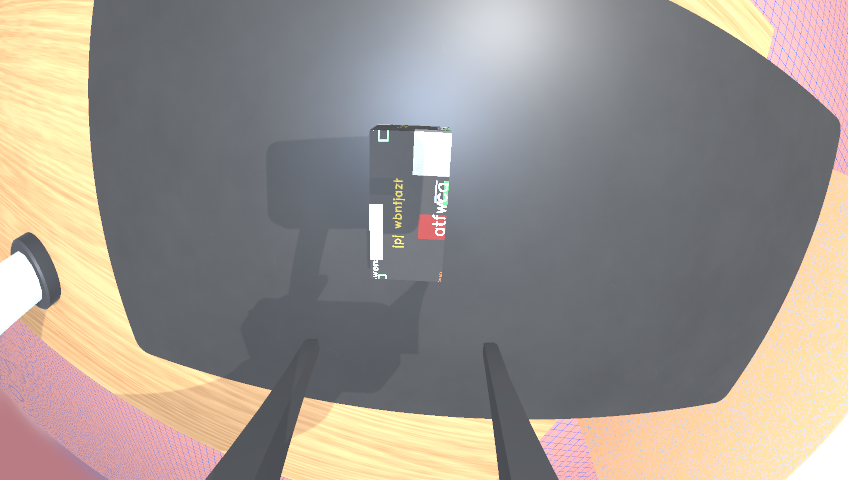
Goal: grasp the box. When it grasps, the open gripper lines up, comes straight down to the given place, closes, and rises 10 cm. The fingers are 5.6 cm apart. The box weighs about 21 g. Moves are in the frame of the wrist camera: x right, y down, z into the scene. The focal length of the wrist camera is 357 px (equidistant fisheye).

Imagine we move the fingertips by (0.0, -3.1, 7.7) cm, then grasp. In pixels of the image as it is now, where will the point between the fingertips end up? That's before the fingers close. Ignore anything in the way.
(408, 248)

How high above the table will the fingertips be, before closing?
2.1 cm

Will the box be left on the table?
No.
